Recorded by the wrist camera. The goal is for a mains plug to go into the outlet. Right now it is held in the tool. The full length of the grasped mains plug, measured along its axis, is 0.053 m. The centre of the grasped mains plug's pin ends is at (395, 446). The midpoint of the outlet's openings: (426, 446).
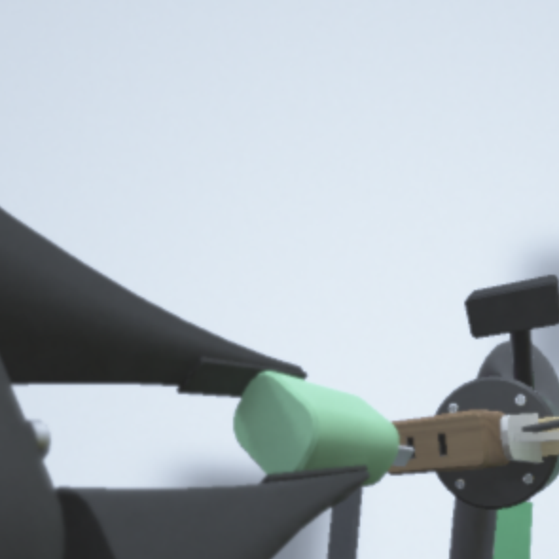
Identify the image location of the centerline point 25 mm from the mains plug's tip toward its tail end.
(346, 437)
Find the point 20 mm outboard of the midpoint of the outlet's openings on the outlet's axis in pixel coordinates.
(395, 447)
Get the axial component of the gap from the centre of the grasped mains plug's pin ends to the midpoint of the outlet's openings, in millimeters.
16.7
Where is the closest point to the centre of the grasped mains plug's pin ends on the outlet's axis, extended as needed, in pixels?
(401, 447)
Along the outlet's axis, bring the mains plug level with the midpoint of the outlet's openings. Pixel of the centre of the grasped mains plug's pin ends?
(421, 444)
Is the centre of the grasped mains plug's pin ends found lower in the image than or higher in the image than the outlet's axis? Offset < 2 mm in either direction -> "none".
none
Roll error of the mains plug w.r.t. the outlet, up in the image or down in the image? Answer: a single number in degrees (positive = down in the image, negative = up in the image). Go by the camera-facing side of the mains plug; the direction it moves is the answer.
40
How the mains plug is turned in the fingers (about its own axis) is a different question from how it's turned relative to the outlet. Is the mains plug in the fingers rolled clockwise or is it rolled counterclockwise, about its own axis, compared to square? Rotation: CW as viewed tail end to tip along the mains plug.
Counterclockwise
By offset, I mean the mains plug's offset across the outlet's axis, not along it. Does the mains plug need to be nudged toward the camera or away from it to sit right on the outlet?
Toward it
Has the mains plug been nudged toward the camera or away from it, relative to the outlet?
Away from it
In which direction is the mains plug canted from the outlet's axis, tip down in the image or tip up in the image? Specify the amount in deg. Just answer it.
7 degrees down
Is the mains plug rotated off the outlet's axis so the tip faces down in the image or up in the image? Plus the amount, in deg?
7 degrees down
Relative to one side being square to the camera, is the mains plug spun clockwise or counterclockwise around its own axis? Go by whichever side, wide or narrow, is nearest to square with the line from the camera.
Clockwise
